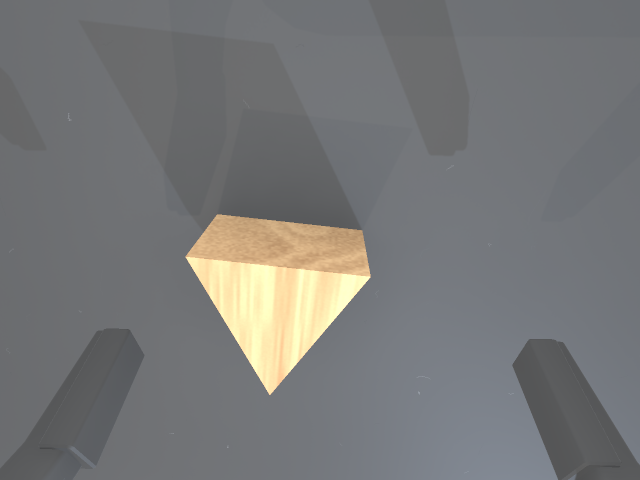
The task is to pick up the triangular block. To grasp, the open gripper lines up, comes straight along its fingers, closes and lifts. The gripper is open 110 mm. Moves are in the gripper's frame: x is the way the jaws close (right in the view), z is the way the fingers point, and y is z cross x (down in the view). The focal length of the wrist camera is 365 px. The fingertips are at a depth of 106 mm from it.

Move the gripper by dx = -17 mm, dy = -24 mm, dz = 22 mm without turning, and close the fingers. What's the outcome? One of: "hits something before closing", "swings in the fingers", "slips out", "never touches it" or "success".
success
